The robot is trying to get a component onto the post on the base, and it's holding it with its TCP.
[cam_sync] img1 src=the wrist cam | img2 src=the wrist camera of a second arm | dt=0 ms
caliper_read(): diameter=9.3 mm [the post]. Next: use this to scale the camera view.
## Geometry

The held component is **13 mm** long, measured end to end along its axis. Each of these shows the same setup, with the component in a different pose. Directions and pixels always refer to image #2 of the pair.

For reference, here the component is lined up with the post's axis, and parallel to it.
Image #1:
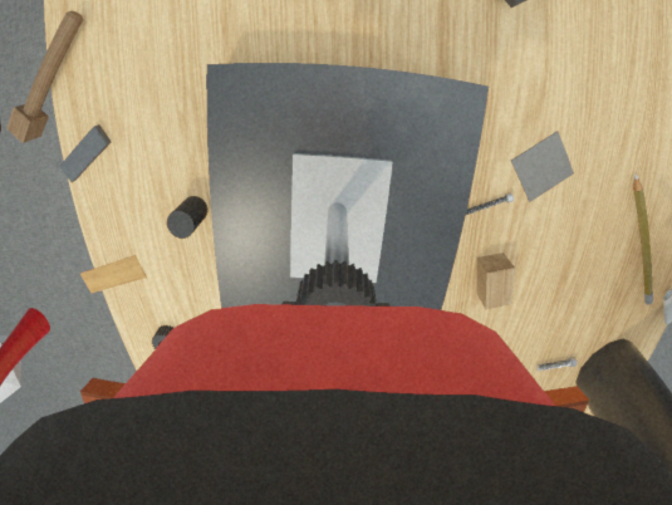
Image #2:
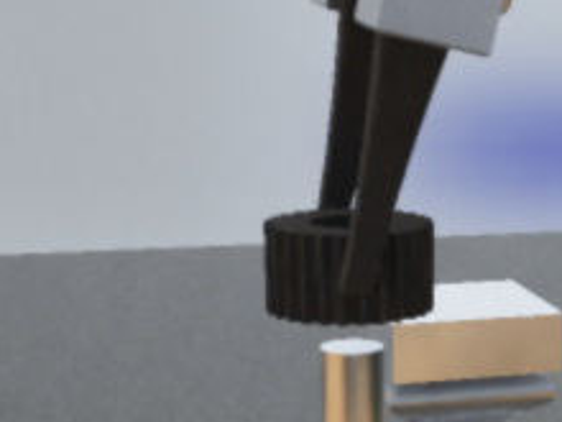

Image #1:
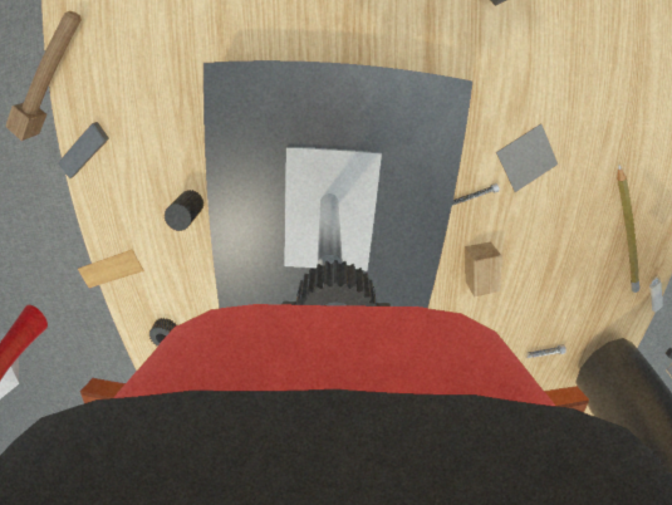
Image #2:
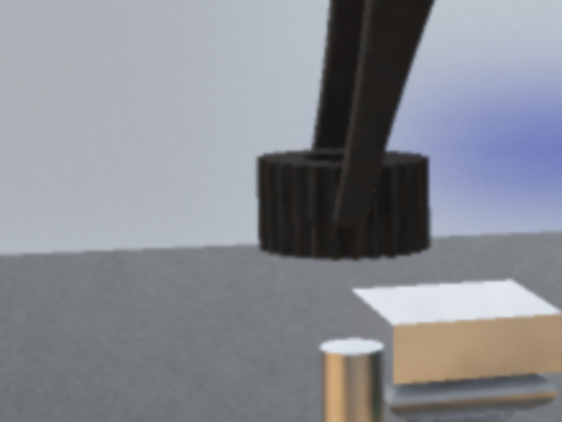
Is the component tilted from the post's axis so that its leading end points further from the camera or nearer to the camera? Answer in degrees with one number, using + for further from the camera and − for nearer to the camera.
-1.6
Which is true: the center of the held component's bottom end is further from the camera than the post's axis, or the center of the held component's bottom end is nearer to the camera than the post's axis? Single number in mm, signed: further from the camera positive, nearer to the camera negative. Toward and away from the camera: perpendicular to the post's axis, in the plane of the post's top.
-2.1
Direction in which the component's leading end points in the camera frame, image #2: [-0.02, 0.97, 0.23]

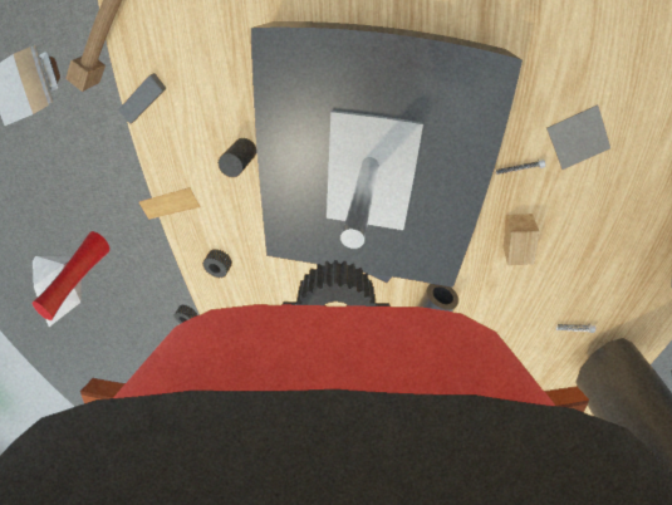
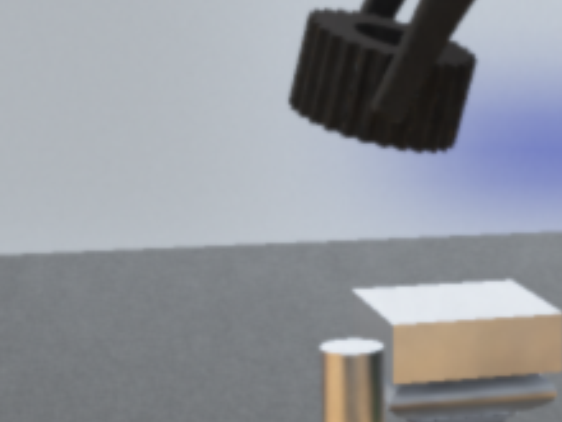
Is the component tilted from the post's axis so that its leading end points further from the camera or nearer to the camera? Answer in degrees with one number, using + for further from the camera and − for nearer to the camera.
8.1
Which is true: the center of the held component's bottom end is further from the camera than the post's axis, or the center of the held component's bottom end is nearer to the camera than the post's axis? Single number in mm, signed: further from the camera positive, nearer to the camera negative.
0.8
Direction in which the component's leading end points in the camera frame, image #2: [-0.29, 0.90, 0.33]

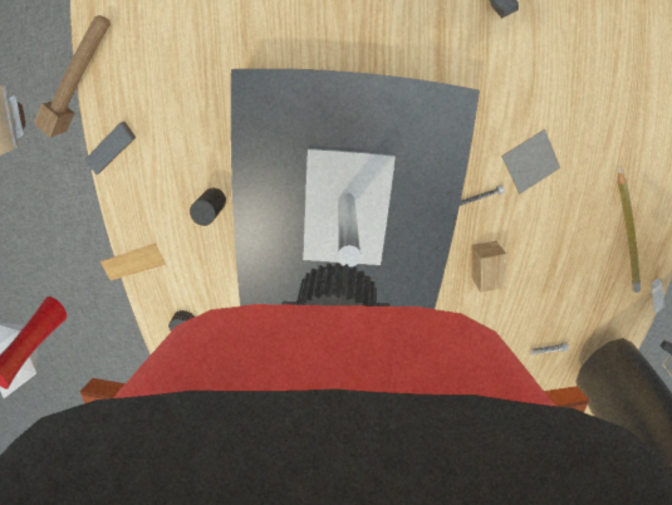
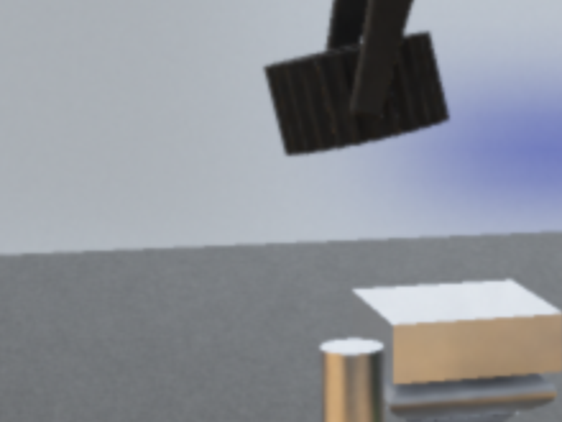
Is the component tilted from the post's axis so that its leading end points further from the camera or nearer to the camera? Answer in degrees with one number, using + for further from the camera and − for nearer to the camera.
-3.0
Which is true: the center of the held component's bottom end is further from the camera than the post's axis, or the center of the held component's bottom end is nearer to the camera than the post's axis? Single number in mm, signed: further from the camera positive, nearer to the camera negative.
4.7
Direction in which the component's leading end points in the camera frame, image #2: [0.20, 0.95, 0.23]
